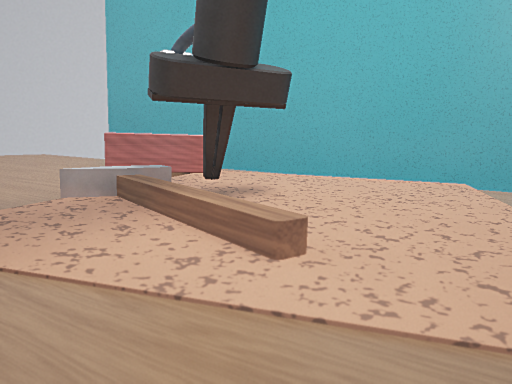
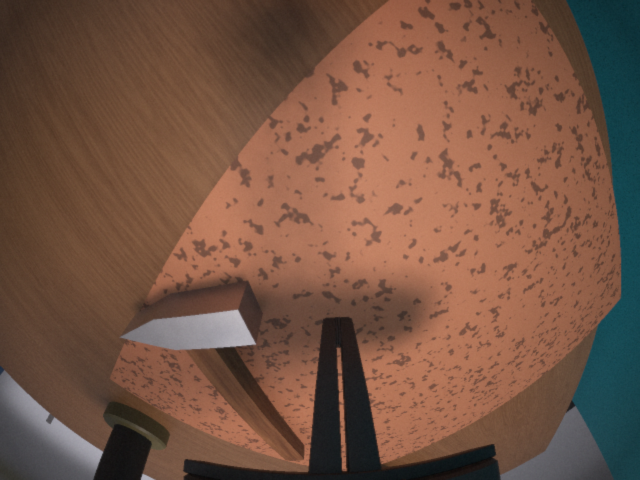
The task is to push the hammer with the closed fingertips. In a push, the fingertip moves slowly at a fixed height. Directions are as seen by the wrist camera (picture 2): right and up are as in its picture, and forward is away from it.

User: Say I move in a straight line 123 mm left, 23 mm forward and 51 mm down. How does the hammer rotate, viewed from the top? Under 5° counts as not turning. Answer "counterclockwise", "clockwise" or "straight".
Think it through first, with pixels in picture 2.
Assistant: The push goes from [337, 320] to [159, 368].
In picture 2, it goes mostly left.
The center of mass is at [203, 337].
The push's line passes below the center of mass.
Pushing left, below the center of mass, turns it clockwise.
Answer: clockwise

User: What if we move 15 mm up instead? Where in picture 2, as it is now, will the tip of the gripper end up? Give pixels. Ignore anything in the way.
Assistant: [337, 290]

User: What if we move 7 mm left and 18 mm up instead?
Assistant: [322, 284]
